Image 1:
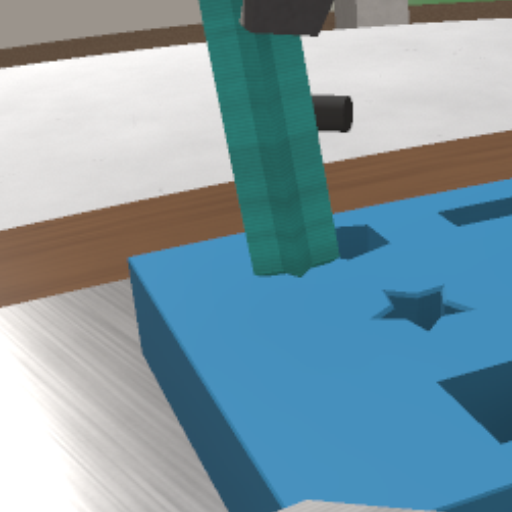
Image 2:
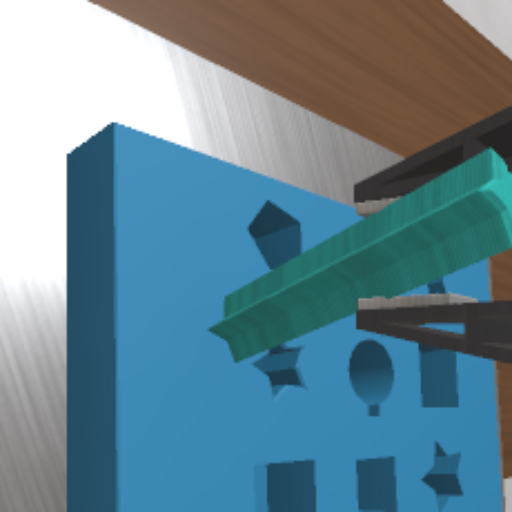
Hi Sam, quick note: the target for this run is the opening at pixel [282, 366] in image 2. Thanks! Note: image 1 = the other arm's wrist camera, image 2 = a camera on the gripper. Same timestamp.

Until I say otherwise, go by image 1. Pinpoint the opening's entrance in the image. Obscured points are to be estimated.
[420, 306]
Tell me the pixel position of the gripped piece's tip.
[296, 266]
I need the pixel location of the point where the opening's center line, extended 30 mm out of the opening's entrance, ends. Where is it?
[416, 115]
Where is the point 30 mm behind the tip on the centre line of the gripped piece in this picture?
[257, 65]
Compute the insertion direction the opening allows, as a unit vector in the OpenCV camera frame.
[0.04, 0.89, 0.46]
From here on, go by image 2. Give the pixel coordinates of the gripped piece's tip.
[237, 331]
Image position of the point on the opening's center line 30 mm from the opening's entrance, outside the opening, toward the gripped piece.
[385, 350]
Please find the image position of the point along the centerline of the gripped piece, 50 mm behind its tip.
[433, 237]
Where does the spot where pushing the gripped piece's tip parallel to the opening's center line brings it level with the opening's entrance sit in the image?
[210, 337]
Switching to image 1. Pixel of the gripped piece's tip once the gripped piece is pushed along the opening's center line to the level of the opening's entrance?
[300, 319]
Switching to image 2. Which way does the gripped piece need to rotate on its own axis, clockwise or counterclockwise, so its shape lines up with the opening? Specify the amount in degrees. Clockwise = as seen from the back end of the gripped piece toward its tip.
Clockwise, 4.2°
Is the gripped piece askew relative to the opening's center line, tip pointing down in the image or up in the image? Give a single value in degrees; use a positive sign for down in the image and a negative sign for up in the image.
7.3
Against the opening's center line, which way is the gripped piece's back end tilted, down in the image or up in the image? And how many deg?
Up, 7.3°
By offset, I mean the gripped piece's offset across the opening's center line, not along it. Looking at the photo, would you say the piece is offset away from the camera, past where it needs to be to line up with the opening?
No
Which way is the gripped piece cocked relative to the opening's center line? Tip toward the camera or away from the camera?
Away
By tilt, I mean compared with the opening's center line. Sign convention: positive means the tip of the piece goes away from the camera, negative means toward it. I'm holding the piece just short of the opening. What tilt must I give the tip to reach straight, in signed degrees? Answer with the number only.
-2.9
